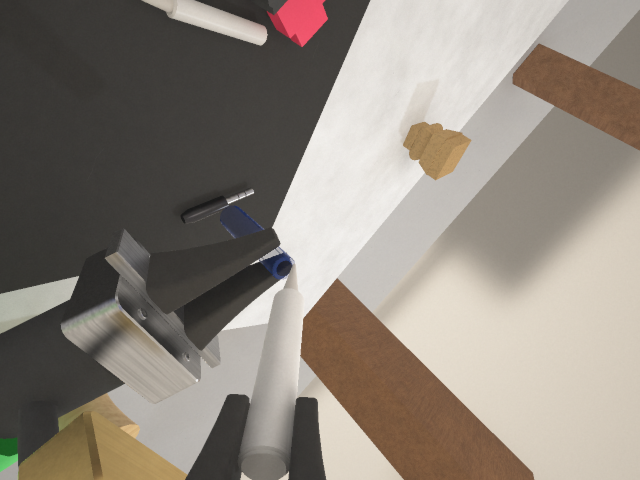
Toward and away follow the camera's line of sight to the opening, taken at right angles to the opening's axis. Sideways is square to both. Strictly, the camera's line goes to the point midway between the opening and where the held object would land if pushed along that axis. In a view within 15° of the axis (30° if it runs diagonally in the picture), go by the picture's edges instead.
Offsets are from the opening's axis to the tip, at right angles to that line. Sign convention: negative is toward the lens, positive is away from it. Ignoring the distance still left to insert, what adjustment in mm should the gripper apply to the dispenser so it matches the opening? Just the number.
5

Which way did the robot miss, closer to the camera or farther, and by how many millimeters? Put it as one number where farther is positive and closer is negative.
-5 mm

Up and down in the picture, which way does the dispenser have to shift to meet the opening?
Down

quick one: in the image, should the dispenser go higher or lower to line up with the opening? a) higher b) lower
b

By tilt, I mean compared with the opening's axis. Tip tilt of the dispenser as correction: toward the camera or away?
As correction, the tip should be tilted 21° toward the camera.

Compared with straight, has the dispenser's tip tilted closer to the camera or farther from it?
Farther from the camera.

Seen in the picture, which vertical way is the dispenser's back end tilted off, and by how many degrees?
Down, 24°
